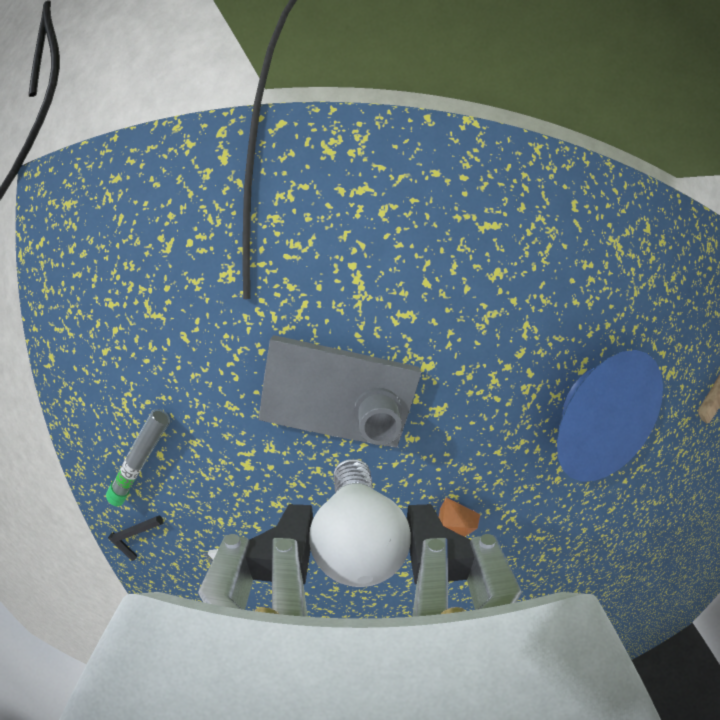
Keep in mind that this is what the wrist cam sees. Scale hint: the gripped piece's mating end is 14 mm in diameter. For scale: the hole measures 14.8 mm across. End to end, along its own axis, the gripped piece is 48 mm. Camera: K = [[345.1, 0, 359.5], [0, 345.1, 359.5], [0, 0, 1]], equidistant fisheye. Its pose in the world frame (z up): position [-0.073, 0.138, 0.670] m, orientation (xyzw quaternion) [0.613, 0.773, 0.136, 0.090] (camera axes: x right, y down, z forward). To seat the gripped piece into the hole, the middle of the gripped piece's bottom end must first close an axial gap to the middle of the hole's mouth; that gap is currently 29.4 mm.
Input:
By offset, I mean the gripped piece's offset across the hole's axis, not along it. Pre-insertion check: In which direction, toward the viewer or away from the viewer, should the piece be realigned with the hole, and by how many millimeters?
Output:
Toward the viewer, 1.7 mm
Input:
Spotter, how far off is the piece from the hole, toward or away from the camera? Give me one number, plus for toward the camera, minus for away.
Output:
-1.7 mm
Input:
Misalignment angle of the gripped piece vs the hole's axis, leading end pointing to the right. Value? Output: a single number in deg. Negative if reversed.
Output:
-4
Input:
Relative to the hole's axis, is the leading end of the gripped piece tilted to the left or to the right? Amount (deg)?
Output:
4° left
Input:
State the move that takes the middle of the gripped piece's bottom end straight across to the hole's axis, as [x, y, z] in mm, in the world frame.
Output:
[-5.8, 12.3, 0.0]
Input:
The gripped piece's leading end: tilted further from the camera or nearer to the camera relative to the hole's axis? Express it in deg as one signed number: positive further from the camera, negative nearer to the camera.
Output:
-5
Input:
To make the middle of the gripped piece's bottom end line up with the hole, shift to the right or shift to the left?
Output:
Right
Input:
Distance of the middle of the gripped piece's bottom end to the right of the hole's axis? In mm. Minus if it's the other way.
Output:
-13.5
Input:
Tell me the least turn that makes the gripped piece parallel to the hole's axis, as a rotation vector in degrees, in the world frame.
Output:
[5, -4, 0]
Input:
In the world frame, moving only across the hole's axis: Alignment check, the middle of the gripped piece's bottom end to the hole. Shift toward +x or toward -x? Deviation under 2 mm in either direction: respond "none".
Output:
-x
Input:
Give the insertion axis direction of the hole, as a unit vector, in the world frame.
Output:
[0.00, 0.00, -1.00]
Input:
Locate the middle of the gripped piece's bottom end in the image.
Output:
[351, 471]
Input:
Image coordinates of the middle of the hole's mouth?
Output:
[380, 427]
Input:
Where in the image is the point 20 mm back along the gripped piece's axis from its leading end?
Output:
[356, 510]
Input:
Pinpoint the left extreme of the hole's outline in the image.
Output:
[364, 428]
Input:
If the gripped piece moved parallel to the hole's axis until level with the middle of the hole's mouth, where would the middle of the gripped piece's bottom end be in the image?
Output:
[351, 433]
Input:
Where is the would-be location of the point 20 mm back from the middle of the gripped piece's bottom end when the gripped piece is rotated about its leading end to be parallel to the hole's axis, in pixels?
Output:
[352, 507]
